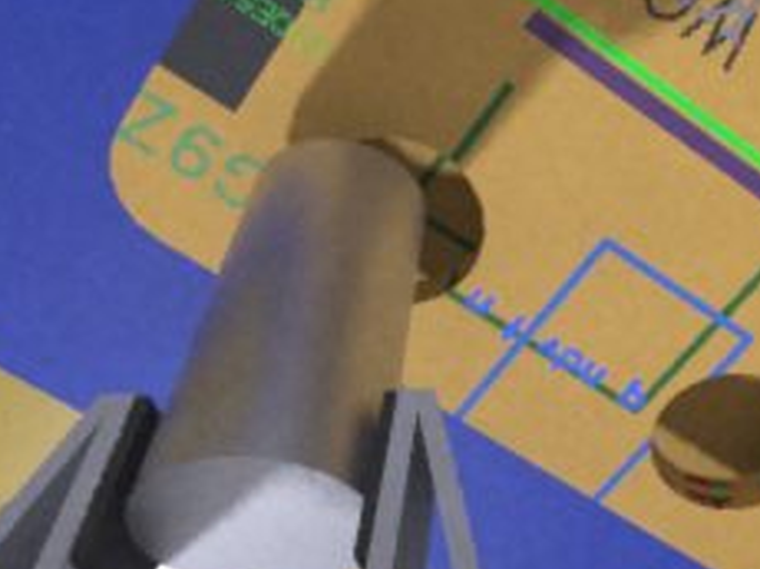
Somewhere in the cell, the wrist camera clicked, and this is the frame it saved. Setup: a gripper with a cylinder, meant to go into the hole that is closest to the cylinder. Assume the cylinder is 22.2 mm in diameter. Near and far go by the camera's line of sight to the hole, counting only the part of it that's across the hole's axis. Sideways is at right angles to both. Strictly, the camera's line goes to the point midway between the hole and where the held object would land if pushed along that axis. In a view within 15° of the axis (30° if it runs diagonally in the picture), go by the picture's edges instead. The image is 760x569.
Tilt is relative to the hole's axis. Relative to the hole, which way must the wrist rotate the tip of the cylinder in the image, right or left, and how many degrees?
Right, 11 degrees
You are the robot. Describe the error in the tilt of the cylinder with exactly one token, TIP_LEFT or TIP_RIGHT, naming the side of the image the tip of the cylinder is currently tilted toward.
TIP_LEFT
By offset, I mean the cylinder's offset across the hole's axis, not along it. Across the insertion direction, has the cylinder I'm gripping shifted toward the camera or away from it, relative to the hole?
It has shifted toward the camera.
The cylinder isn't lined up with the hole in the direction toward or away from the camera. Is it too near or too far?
Too near
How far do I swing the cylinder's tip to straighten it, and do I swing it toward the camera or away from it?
12°, away from the camera
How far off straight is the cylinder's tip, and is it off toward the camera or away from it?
12°, toward the camera
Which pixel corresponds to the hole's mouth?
(392, 224)
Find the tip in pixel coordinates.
(339, 207)
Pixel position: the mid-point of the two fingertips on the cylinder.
(284, 427)
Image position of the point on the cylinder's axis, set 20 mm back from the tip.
(309, 322)
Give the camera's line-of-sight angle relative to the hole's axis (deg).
29
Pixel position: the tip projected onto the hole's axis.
(383, 242)
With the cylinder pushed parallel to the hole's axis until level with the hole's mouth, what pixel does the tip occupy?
(350, 190)
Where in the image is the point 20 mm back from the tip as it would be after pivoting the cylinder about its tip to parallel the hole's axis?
(291, 284)
